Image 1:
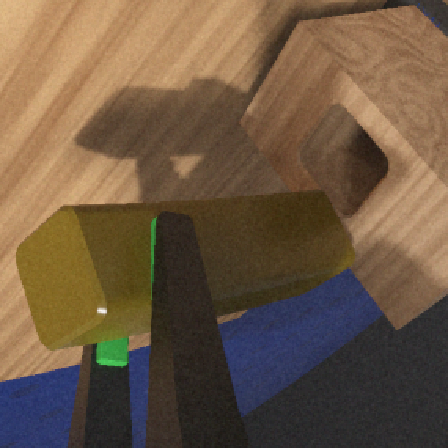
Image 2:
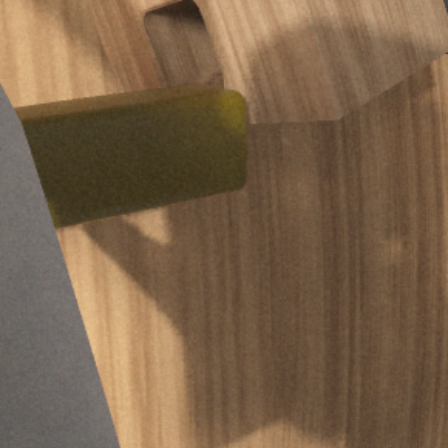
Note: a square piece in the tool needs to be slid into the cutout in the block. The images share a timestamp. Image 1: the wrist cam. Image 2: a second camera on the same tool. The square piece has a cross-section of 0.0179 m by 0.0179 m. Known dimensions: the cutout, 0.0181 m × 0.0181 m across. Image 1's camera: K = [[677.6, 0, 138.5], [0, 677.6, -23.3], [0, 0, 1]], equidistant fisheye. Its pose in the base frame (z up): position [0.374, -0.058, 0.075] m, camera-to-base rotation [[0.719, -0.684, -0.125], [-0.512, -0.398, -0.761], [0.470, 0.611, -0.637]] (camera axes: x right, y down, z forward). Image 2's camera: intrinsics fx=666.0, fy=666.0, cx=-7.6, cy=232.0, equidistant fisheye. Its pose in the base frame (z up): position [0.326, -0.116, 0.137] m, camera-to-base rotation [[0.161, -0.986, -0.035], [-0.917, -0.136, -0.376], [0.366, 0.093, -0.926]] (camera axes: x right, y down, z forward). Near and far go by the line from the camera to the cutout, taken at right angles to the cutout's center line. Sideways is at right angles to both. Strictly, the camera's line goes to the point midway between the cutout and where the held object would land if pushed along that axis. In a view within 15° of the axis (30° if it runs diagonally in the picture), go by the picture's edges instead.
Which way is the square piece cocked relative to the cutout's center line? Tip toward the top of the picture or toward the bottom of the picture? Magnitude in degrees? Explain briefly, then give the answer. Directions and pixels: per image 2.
Tip at [218, 134]
30 mm back along its center line: [73, 159]
If it were straight, that would be at [89, 202]
The difference has a component of 45.4 px toward the top of the picture
At about 6.13 px/mm, that's 45.4 / 6.13 = 7.4 mm
Its tail end leans asin(7.4 / 30) = 14° that way, so its tip points toward the bottom of the picture
Final answer: 14° down

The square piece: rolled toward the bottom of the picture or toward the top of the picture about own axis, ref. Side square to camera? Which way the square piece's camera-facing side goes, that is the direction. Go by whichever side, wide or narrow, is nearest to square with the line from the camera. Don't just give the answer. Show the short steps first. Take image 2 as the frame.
Across its tip, its midline runs from [217, 90] to [219, 177]
Square to the camera, that would run from [210, 90] to [225, 178]
So it's rolled about 14° toward the bottom of the picture
Final answer: down

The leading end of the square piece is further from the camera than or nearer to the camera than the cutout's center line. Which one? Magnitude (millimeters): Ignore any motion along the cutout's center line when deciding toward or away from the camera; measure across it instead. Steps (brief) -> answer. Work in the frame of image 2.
Image 2: tip at [218, 134], cutout at [179, 50]
Image 1: tip at [311, 242], cutout at [340, 161]
Let g be the gap along the axis, d the offset away from image 2's camera, and s the offset downward in image 2
s ≈ 17.3 mm
In image 2 it looks -0.6 mm out along the axis: 0.78 g + 0.62 d - 0.05 s = -0.6
In image 1 it looks 14.0 mm across the axis (down is positive): -0.8 d + 0.59 s = 14.0
Solving: g = 4.1 mm, d = -4.7 mm
Final answer: 4.7 mm nearer

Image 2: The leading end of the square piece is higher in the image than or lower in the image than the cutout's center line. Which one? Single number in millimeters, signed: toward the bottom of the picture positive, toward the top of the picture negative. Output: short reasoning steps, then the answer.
Tip at [218, 134], cutout at [179, 50]
Gap along the axis ≈ 4.0 mm
Pushed straight in, it lands at [232, 127]
Its miss has a component of 91.9 px toward the bottom of the picture
Scale that way ≈ 5.31 px/mm
Offset = 91.9 / 5.31 = 17.3 mm
Final answer: 17.3

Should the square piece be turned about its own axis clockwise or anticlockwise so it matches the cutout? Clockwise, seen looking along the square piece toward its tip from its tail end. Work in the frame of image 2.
anticlockwise

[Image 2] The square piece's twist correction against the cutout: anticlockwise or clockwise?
The twist correction is anticlockwise.

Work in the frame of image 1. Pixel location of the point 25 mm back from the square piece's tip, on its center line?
[231, 257]

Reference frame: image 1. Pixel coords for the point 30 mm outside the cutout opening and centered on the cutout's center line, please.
[228, 200]

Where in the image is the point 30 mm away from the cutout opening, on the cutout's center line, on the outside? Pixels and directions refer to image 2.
[52, 104]

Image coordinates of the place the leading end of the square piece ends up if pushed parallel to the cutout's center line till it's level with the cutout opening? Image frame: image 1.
[323, 236]

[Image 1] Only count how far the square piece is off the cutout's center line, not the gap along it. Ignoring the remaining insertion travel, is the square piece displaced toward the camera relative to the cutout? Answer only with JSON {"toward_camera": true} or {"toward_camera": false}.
{"toward_camera": false}

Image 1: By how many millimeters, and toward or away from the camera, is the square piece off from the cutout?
12.2 mm away from the camera.
